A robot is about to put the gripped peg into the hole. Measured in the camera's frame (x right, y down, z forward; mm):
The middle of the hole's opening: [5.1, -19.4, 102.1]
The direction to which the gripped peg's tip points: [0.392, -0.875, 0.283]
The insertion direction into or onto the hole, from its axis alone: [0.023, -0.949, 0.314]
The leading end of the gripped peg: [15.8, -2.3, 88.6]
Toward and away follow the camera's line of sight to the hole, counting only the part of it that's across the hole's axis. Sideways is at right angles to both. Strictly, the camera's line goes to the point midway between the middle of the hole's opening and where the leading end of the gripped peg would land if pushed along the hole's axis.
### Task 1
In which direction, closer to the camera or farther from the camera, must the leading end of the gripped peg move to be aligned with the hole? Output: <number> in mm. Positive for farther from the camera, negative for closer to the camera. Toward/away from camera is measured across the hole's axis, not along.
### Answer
6
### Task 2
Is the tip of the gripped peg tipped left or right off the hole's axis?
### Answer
right
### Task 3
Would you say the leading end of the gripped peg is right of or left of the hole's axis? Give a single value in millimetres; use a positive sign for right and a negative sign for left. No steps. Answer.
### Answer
12
